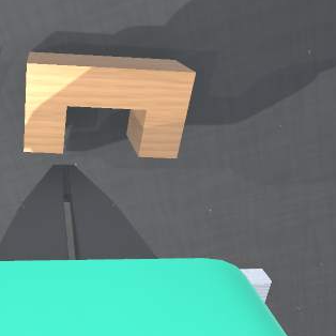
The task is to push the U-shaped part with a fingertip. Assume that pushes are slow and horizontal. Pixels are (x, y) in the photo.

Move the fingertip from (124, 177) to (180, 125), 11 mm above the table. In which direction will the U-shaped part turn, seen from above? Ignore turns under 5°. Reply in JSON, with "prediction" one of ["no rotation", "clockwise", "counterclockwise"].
{"prediction": "counterclockwise"}
